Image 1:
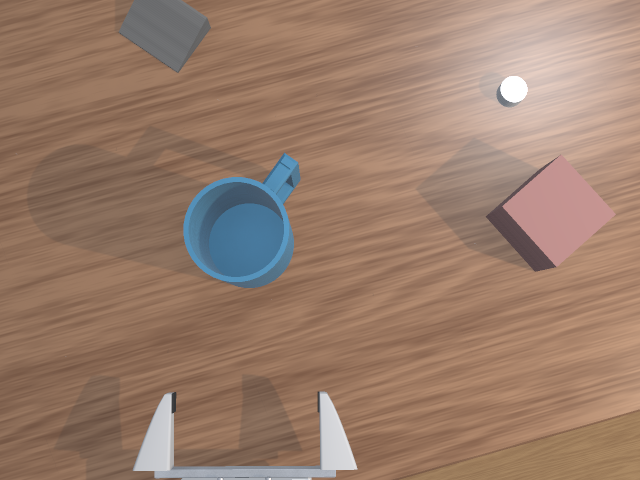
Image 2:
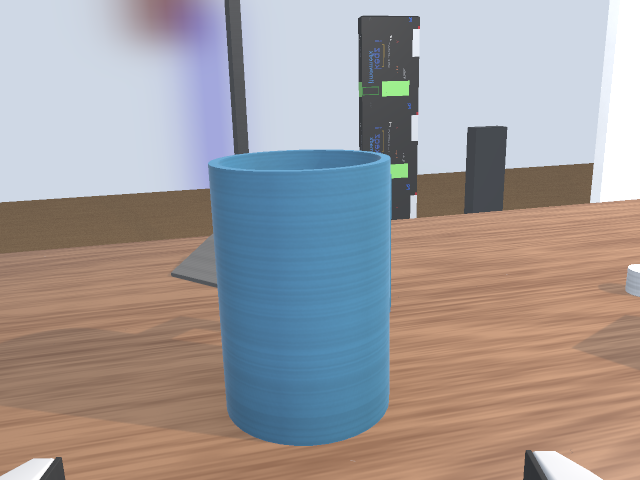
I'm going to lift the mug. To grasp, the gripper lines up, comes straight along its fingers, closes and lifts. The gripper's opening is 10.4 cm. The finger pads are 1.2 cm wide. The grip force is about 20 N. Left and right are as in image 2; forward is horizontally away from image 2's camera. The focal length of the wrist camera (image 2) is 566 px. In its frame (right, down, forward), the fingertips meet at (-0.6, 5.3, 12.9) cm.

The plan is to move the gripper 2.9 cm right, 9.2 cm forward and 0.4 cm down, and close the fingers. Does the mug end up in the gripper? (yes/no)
no

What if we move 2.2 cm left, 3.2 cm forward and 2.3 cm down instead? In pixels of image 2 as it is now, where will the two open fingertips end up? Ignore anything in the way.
(48, 474) and (402, 469)

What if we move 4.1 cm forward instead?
(124, 388) and (475, 382)

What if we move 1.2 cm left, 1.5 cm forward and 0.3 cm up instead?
(41, 432) and (454, 425)

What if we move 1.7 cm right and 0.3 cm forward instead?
(145, 468) and (594, 462)

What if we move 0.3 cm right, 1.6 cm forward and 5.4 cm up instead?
(76, 230) and (526, 220)

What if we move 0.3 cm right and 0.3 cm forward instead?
(83, 470) and (532, 464)
